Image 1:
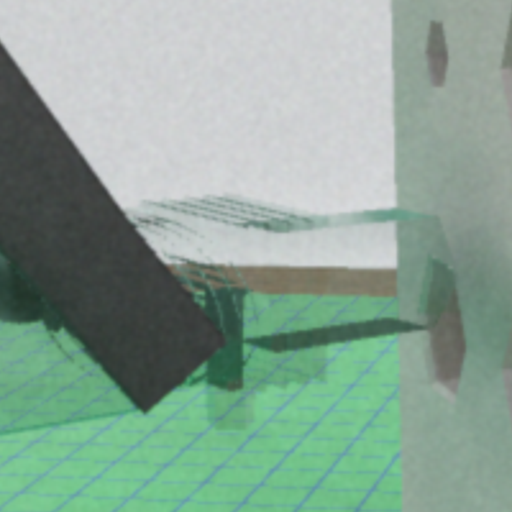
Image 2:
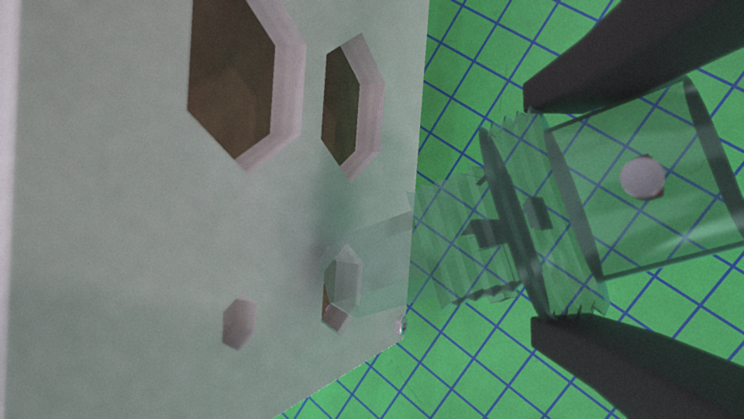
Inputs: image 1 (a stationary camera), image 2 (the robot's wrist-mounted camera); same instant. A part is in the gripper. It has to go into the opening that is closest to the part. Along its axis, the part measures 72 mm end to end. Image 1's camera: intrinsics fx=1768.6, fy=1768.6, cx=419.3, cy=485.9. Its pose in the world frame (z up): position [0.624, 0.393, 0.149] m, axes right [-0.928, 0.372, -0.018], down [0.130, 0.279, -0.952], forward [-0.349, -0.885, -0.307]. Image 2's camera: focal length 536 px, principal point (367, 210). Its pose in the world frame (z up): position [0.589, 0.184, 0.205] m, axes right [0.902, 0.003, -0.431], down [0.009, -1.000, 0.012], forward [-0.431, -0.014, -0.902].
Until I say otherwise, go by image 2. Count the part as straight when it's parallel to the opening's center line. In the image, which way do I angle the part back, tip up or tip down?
Tip up

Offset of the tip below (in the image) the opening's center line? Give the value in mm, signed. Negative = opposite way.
-2.4

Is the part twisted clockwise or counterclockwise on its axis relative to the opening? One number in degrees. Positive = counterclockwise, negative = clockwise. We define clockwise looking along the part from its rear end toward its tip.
-1

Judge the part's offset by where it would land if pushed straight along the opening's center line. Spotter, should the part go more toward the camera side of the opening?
No

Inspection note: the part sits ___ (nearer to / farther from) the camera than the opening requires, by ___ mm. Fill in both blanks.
Nearer to, 10.8 mm

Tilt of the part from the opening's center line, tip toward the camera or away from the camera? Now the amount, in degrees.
Away, 8 deg

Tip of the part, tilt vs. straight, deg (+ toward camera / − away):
-8°

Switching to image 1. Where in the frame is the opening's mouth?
(440, 329)

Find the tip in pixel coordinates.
(417, 267)

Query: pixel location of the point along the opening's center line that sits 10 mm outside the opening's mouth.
(373, 335)

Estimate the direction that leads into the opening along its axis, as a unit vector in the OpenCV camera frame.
[0.95, -0.11, 0.28]

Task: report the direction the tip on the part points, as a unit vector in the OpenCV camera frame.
[0.76, -0.17, 0.63]

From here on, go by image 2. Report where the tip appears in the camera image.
(342, 278)

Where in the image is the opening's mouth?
(343, 290)

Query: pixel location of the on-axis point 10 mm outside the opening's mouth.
(382, 296)

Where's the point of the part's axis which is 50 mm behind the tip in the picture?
(576, 204)

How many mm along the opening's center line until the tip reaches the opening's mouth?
4.7 mm

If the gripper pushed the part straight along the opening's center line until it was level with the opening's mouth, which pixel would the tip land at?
(323, 275)

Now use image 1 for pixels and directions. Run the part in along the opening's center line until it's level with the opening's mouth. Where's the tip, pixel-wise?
(450, 264)
